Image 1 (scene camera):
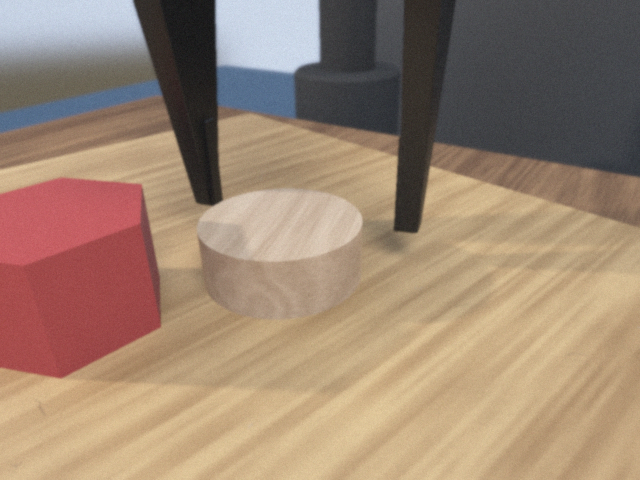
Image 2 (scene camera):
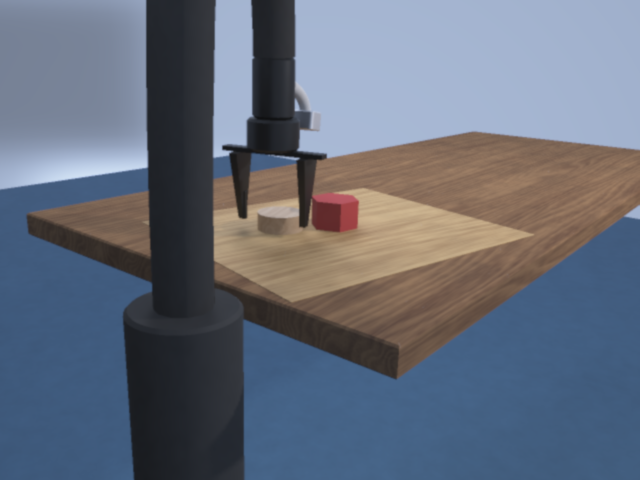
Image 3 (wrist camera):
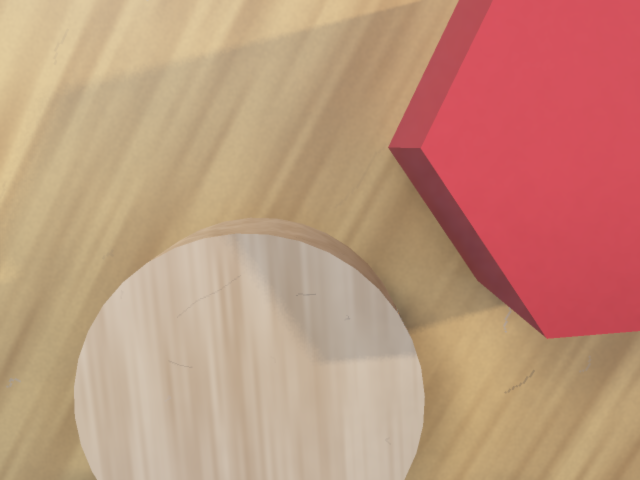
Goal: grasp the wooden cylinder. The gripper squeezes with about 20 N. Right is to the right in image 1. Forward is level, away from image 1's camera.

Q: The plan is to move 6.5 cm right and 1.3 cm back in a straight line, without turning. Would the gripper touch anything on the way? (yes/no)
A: yes
